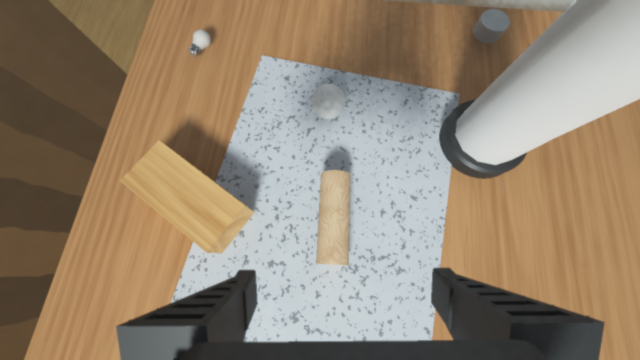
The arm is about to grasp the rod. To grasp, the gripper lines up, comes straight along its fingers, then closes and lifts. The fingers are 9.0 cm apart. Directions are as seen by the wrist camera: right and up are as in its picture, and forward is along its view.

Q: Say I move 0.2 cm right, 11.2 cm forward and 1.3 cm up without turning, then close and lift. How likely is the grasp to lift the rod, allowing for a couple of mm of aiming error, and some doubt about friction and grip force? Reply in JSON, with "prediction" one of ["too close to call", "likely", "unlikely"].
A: {"prediction": "unlikely"}

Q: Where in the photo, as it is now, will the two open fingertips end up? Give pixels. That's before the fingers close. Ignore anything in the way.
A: [287, 225] and [383, 224]

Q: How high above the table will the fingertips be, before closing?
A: 3.5 cm

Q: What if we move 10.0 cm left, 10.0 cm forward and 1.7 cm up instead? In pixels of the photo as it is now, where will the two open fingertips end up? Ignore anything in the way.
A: [171, 223] and [272, 221]

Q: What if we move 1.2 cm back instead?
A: [251, 297] and [442, 295]
